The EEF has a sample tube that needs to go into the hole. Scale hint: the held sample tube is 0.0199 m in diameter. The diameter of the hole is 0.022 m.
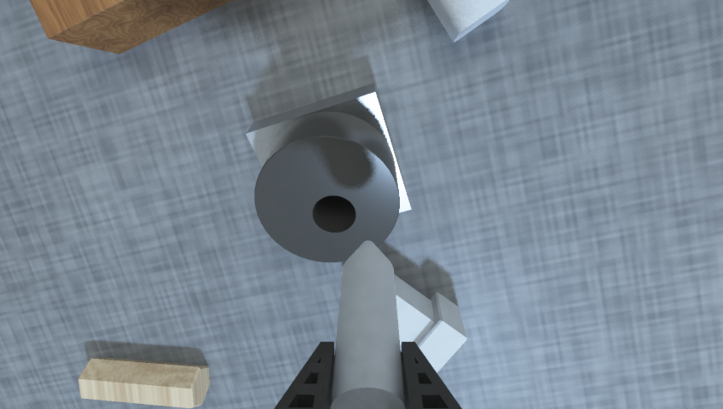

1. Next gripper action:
Move the sample tube 16.4 mm left and 7.9 mm to the far side. Then push it straight in.
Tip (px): (368, 245)
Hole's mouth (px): (334, 214)
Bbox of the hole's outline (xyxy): [312, 195, 355, 232]
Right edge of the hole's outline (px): (355, 215)
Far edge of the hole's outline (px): (333, 232)
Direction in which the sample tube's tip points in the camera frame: [0.01, -0.50, 0.87]
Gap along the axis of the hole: 35.8 mm
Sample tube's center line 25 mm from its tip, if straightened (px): (368, 284)
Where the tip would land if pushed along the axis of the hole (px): (367, 203)
